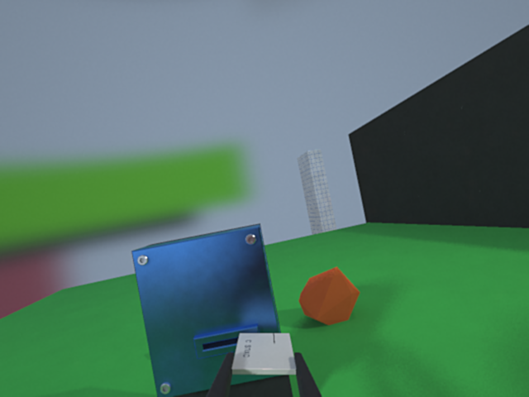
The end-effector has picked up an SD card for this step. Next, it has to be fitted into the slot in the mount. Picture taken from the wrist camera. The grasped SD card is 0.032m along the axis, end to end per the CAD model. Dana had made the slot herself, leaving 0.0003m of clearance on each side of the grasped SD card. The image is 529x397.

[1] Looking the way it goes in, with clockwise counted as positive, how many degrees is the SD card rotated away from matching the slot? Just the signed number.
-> +11

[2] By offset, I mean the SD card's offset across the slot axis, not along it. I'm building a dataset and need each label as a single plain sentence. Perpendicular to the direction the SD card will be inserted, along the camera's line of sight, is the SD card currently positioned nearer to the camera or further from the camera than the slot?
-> It is positioned nearer to the camera.

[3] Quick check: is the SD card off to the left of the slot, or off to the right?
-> It's off to the right.

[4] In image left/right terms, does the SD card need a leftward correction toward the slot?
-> Yes
